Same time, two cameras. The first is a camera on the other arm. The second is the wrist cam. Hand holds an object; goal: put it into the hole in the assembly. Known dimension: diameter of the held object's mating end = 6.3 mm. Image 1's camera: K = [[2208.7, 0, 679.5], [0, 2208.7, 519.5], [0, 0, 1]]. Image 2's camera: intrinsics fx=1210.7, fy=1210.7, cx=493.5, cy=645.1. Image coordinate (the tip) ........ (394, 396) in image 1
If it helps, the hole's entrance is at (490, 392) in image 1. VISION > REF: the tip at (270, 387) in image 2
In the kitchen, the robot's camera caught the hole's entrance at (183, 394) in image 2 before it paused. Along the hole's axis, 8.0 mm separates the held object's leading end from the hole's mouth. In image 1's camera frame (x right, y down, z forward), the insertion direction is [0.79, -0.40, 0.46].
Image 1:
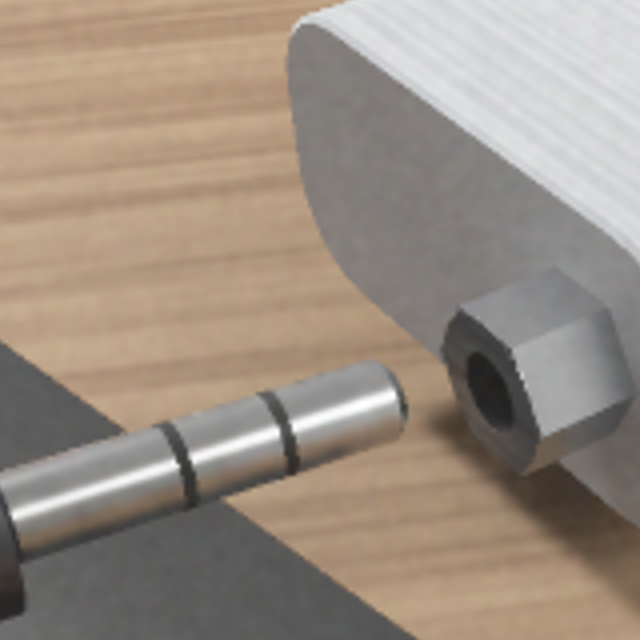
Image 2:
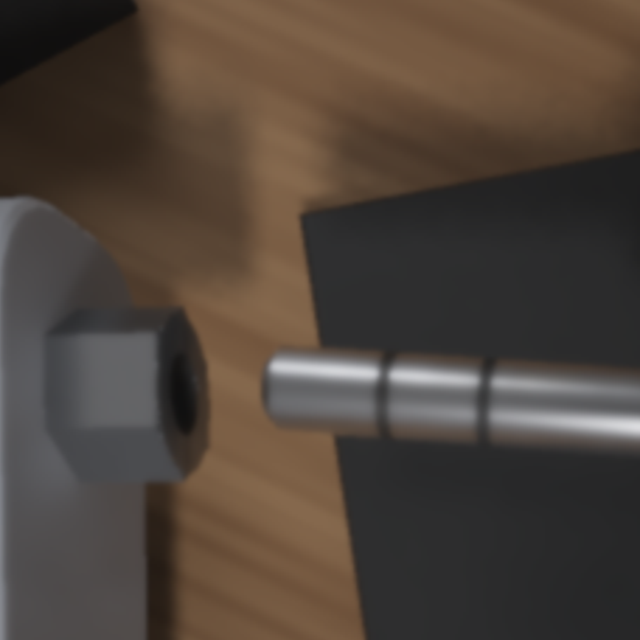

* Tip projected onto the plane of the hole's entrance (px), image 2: (169, 389)
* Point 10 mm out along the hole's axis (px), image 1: (376, 443)
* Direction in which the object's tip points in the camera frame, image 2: [-0.99, -0.10, 0.14]
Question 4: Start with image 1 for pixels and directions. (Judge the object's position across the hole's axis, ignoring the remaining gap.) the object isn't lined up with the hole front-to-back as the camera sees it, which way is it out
forward, toward the camera
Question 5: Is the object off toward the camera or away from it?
toward
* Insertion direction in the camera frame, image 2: [-1.00, 0.00, 0.09]
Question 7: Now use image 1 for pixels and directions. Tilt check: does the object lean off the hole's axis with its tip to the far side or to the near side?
Near side
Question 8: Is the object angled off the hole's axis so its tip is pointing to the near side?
Yes
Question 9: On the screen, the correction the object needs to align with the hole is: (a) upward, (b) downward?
(b) downward
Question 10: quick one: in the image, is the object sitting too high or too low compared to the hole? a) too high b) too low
a
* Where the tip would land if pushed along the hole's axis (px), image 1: (485, 356)
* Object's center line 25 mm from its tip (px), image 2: (596, 410)
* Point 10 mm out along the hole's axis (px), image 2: (306, 391)
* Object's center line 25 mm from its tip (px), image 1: (62, 501)
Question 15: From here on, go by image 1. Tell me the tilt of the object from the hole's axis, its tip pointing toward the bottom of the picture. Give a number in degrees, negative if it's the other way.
6
